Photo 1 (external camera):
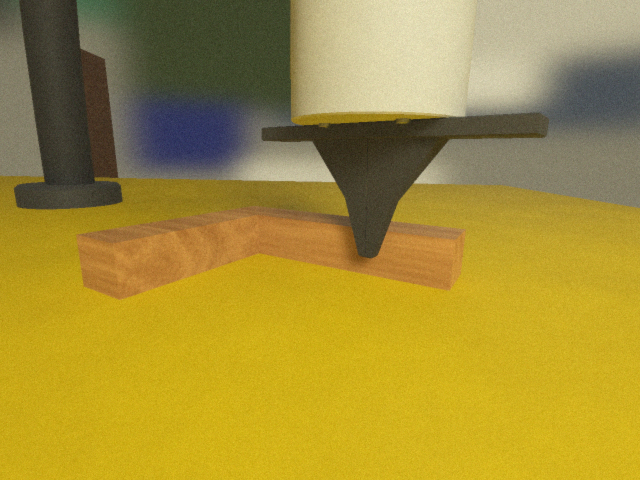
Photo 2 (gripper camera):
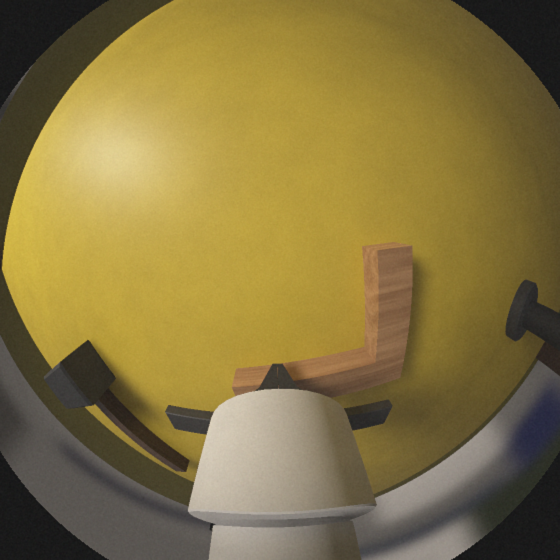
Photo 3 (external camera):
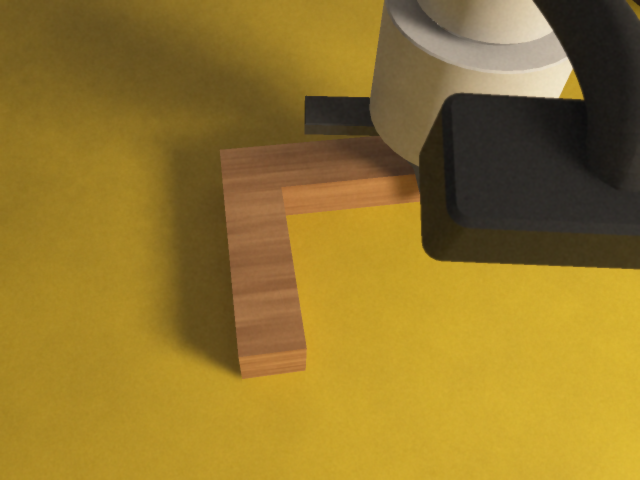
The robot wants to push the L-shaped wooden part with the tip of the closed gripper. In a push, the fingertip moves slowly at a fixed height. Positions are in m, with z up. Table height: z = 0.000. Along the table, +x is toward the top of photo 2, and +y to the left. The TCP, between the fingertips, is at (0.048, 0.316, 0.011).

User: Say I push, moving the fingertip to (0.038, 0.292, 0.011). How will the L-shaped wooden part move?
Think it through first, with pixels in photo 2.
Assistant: The push goes from (277, 365) to (311, 374).
In photo 2, it goes mostly right.
The center of mass is at (346, 352).
The push's line passes below the center of mass.
Pushing right, below the center of mass, turns it counterclockwise.
Answer: It slides, and turns counterclockwise by about 10° (seen from above).

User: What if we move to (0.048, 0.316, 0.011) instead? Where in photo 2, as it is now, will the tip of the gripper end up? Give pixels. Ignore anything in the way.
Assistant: (277, 365)

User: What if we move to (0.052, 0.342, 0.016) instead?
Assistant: (238, 365)

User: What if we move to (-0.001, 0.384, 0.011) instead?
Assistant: (197, 404)
